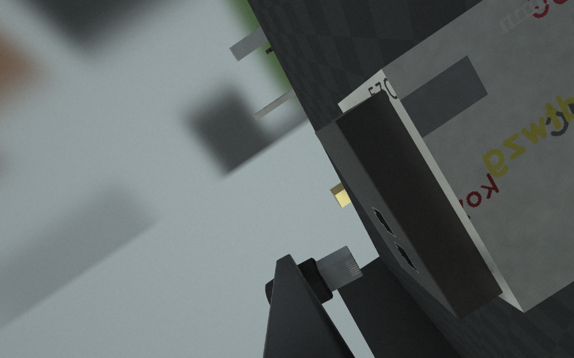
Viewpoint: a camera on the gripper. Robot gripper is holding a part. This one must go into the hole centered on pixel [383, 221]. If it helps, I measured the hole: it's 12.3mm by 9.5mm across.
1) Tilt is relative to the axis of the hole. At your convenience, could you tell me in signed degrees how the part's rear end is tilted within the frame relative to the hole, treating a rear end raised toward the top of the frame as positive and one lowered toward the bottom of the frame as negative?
+5°
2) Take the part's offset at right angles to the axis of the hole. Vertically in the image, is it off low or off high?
Low
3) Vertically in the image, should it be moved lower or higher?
Higher
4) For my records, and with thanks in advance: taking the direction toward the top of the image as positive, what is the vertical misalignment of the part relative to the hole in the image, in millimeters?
-6.2 mm
